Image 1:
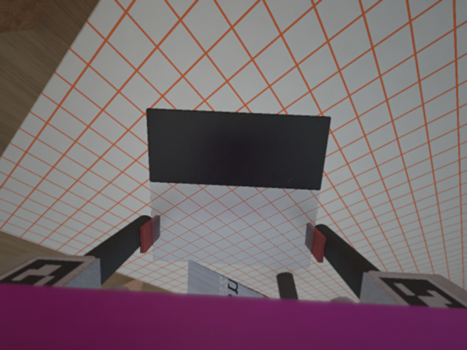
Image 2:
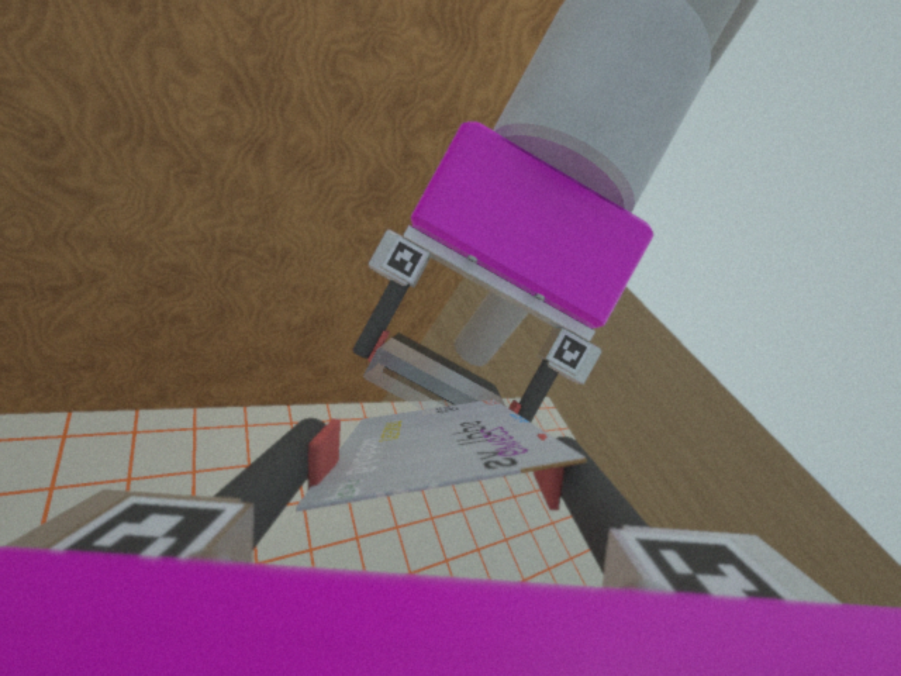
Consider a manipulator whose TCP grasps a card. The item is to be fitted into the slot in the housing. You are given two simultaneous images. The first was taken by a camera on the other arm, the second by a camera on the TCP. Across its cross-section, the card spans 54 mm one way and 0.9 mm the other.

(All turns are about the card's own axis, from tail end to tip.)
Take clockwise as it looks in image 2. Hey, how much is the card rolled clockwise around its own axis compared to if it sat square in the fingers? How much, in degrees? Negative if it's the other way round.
-12
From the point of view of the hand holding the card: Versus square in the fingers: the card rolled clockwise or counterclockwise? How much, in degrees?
12° counterclockwise
